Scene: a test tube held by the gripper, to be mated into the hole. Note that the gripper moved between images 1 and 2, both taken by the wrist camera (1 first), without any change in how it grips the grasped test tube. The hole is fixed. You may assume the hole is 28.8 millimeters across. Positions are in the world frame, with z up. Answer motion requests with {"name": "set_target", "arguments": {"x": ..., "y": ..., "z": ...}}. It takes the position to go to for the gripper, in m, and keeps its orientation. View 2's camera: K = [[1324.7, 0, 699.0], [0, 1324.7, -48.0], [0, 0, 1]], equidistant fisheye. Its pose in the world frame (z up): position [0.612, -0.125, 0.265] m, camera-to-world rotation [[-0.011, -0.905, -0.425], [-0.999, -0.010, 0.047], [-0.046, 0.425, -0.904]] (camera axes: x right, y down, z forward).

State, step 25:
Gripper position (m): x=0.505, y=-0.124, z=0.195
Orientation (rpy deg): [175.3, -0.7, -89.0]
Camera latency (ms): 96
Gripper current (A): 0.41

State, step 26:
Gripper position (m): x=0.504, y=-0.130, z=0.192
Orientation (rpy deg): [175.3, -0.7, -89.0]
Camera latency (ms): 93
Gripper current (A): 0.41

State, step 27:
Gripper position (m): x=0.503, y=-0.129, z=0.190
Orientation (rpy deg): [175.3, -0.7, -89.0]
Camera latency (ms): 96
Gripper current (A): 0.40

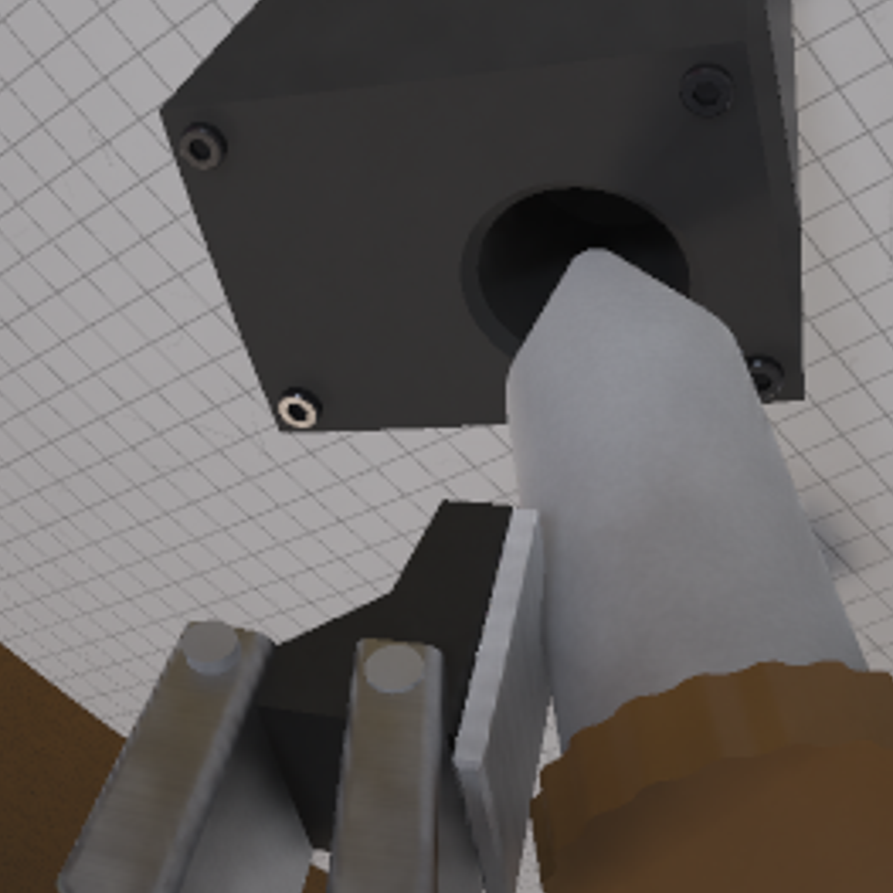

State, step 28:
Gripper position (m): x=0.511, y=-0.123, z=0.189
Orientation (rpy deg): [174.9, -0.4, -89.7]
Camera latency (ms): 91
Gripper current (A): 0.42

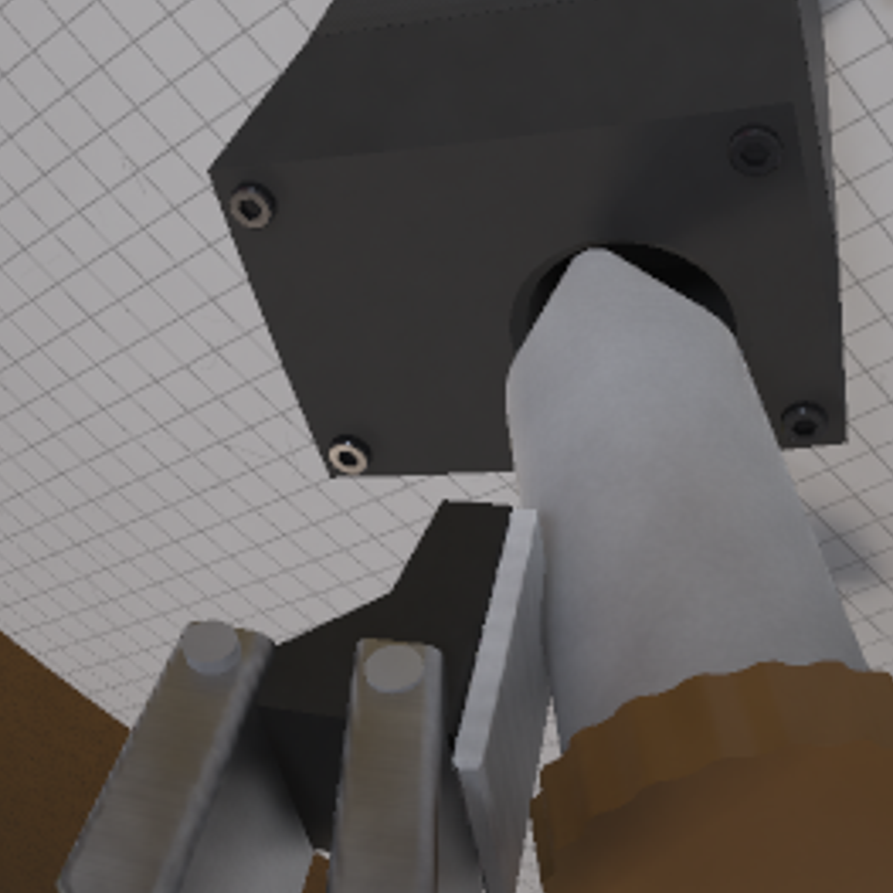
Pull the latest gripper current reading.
0.42 A
